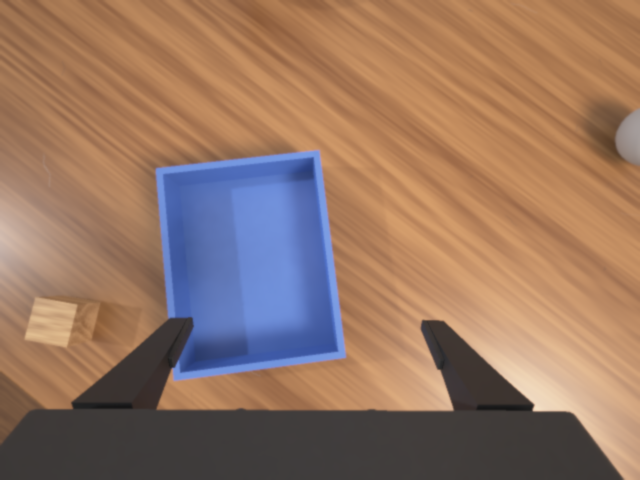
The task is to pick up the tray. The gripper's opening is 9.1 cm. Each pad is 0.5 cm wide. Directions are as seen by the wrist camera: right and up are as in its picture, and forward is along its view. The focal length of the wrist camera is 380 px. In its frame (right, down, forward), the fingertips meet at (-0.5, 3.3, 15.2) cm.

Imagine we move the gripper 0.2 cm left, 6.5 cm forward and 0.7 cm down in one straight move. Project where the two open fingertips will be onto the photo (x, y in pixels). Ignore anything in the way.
(228, 308) and (387, 310)

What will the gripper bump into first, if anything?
Nothing

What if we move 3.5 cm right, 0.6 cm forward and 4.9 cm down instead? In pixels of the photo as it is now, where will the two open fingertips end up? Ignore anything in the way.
(283, 437) and (501, 438)

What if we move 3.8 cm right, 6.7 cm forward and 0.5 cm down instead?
(298, 305) and (454, 307)

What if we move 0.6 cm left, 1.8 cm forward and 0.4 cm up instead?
(193, 303) and (396, 306)

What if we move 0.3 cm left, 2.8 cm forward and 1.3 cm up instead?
(207, 282) and (399, 284)

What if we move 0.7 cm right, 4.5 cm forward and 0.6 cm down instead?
(236, 314) and (411, 316)

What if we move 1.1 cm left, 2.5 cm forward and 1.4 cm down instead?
(188, 340) and (383, 342)

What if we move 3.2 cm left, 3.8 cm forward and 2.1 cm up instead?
(155, 262) and (338, 264)
